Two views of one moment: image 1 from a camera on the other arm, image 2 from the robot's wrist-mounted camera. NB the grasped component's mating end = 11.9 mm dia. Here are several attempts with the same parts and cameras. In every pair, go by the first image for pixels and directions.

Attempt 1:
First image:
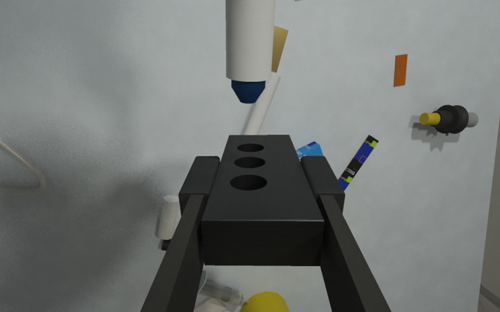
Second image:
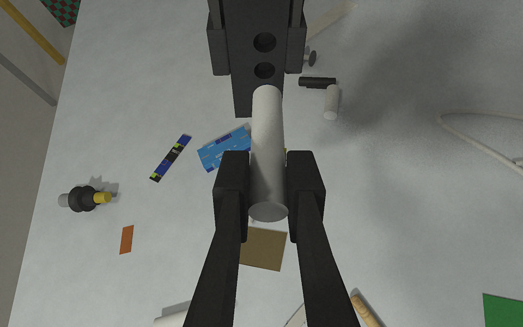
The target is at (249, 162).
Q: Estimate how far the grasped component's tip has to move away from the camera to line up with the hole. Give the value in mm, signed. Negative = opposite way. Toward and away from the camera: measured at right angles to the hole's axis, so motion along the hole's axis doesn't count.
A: 12
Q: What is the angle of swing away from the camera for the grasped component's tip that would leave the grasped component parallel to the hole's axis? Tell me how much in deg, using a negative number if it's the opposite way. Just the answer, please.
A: -7
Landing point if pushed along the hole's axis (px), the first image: (248, 172)

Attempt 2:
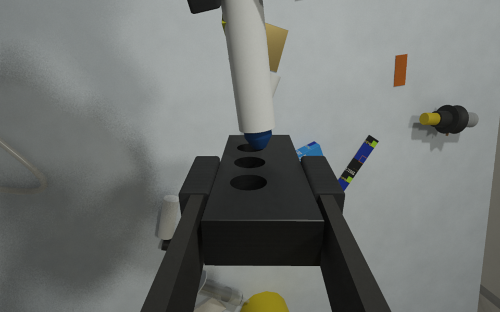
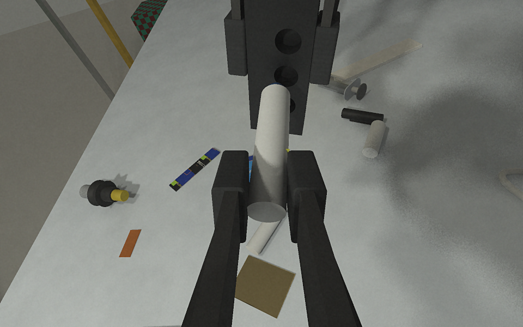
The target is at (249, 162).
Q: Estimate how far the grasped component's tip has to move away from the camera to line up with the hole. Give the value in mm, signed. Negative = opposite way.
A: -3
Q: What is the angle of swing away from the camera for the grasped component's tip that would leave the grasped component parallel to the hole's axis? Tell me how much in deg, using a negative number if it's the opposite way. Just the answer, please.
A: 0
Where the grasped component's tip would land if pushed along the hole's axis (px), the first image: (259, 159)

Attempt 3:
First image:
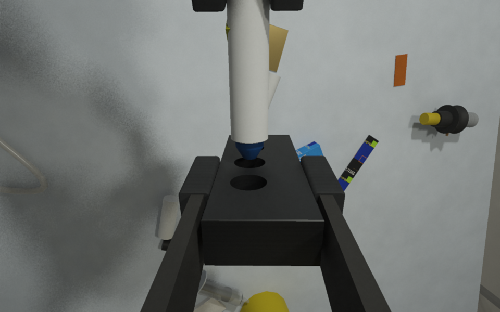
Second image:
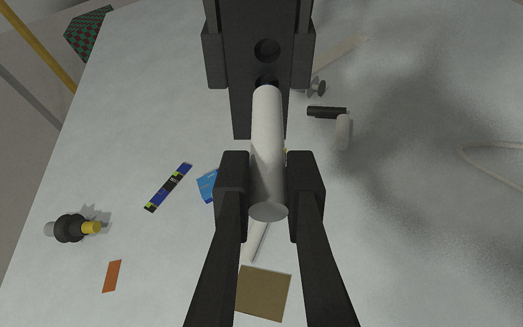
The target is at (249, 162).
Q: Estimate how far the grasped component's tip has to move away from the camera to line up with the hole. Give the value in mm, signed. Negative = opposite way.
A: 0
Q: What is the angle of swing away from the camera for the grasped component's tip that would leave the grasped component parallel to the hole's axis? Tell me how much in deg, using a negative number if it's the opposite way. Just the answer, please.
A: 0
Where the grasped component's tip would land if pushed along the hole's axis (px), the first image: (249, 162)

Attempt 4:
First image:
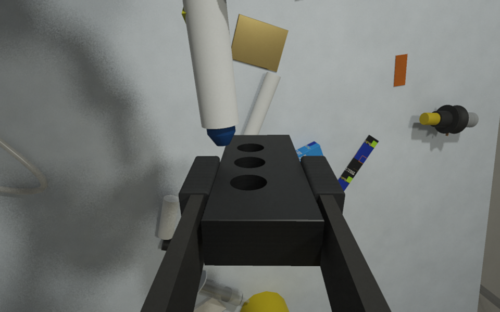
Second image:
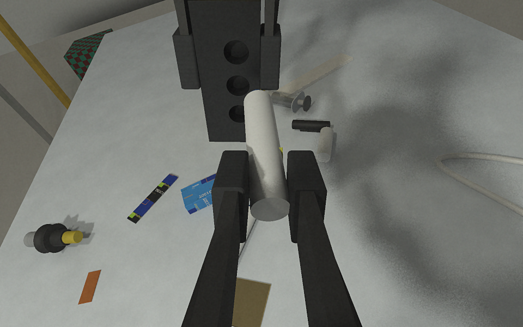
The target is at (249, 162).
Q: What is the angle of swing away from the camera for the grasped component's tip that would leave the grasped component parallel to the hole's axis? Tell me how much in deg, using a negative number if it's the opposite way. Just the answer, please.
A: 1
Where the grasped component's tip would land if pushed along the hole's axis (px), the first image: (223, 162)

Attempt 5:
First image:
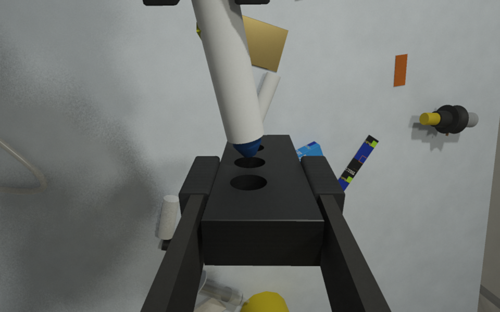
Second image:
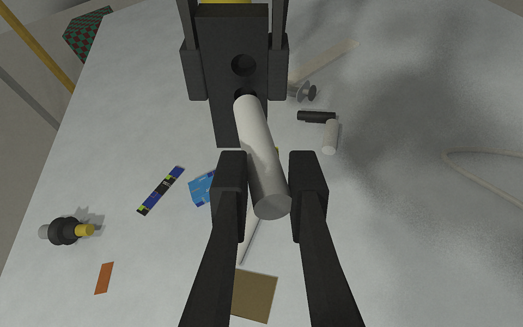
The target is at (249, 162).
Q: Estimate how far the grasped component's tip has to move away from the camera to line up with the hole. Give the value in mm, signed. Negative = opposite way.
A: 2
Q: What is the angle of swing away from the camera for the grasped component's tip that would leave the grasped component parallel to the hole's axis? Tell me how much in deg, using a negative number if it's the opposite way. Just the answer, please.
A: -7
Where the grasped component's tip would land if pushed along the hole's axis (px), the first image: (249, 163)

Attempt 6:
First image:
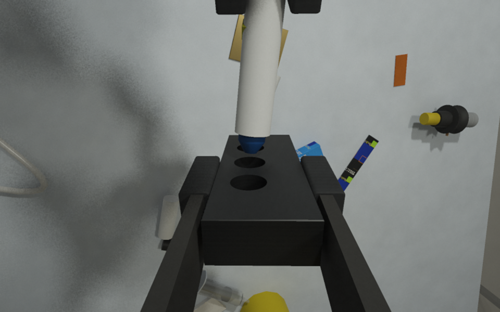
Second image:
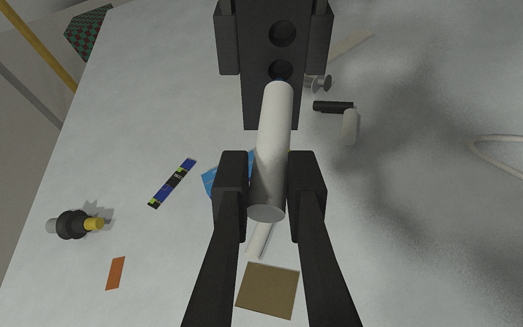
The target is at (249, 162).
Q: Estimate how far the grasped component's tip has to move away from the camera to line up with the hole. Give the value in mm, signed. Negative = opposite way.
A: -5
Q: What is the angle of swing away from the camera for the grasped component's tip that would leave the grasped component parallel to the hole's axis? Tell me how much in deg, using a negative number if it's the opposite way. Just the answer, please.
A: 3
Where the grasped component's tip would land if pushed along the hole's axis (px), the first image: (250, 158)
